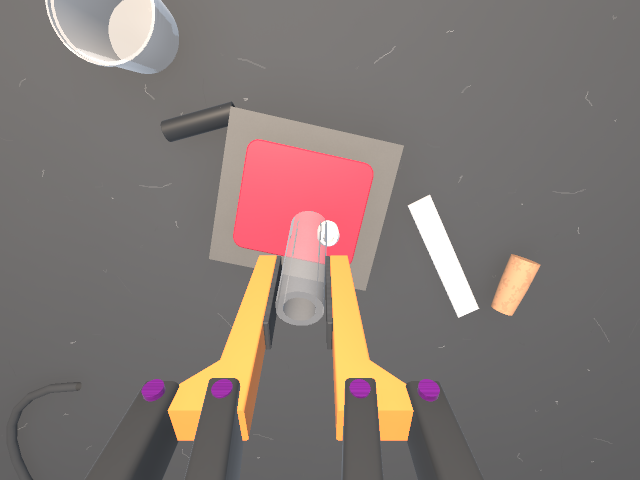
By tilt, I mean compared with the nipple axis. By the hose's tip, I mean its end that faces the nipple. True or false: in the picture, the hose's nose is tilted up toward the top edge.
True
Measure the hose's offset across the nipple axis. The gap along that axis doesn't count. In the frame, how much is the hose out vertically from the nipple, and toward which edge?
6.6 mm, toward the top edge
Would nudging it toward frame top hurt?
Yes
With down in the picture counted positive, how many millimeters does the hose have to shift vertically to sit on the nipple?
6.6 mm
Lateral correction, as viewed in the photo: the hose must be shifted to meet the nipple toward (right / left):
Right
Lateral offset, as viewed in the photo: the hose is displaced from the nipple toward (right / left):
Left
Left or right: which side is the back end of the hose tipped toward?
Left
